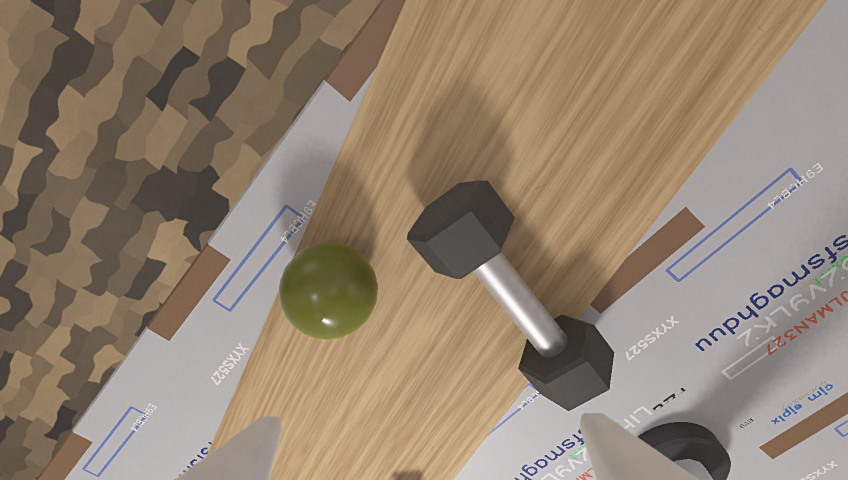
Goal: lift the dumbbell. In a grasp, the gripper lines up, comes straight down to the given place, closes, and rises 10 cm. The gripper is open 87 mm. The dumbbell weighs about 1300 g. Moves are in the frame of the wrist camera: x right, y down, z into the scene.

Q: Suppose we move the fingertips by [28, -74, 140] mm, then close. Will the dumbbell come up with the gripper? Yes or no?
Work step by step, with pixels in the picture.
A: Open fingertips: [402, 206] and [544, 204]
Their height above the table: 44 mm
Way in: clear.
The fingers overlap it by 13 mm from their tips.
They meet a corner or a slope.
That's too steep for friction to hold.
Answer: No

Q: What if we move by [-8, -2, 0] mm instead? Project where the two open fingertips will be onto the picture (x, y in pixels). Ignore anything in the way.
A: [252, 418] and [551, 414]

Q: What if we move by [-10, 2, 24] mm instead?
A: [276, 399] and [527, 396]
